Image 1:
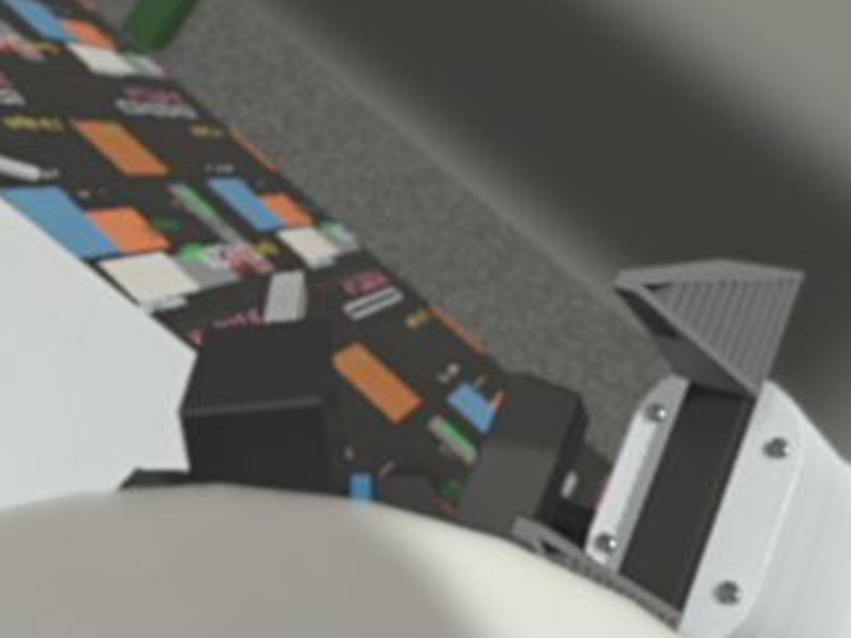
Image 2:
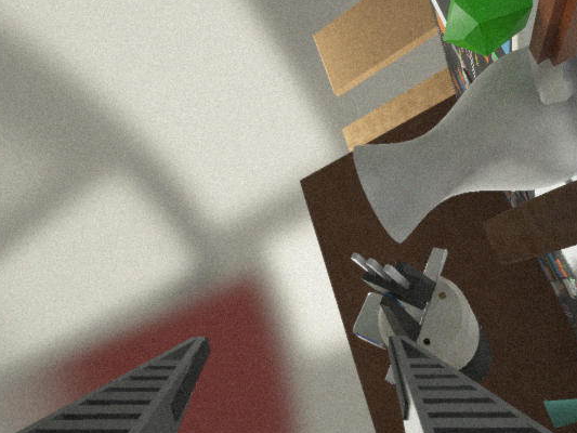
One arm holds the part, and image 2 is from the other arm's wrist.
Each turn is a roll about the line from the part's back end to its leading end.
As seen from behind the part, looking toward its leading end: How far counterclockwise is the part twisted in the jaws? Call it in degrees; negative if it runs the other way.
9

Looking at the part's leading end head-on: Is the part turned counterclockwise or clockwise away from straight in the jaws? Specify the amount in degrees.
Clockwise, 9 deg

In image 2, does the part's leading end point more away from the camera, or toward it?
Toward

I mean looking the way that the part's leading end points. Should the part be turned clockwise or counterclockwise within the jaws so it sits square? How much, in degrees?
Clockwise, 9 deg

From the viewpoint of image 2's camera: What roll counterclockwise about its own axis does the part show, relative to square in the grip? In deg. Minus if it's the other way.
-9
